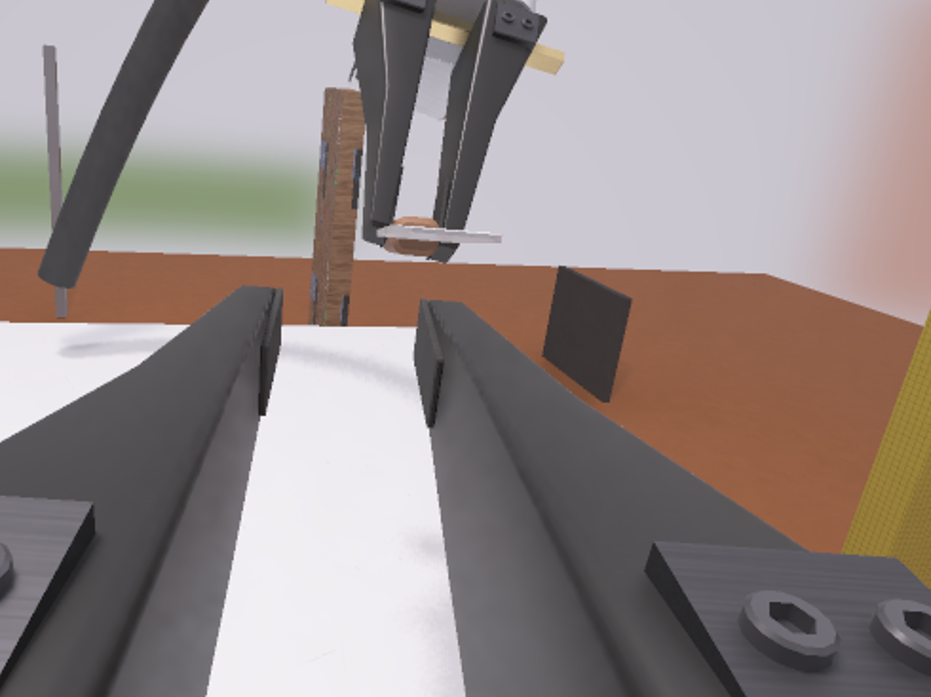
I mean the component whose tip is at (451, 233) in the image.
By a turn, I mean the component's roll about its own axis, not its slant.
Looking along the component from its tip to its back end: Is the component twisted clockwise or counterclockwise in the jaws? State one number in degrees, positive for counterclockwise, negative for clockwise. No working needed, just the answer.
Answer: +10

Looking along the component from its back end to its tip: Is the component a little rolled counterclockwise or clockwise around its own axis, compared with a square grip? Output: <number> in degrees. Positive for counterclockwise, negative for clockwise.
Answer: -10
